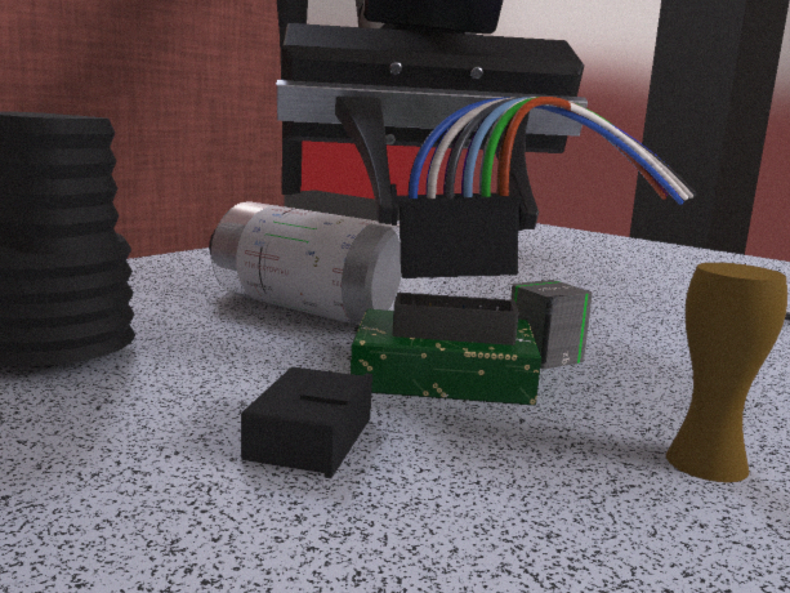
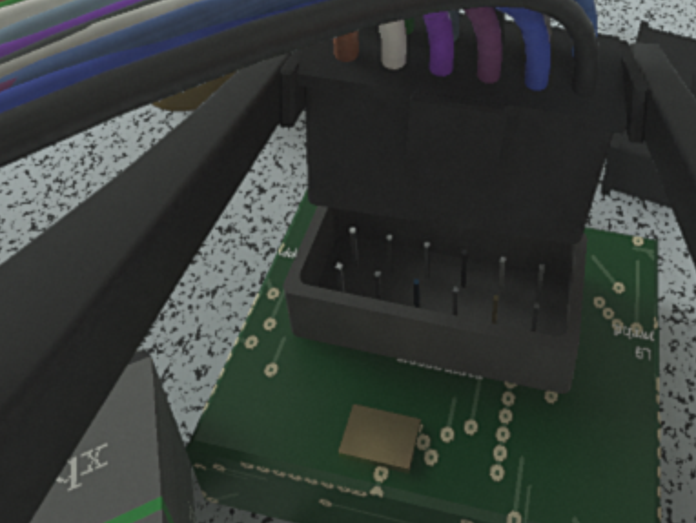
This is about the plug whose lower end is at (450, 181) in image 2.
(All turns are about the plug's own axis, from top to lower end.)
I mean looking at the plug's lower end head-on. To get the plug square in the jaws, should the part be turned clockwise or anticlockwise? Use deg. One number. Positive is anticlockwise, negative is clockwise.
-4
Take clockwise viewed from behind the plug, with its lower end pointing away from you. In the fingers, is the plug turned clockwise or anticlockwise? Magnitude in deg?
Clockwise, 4°
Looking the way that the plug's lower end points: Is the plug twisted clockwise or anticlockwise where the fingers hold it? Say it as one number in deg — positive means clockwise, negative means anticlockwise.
4
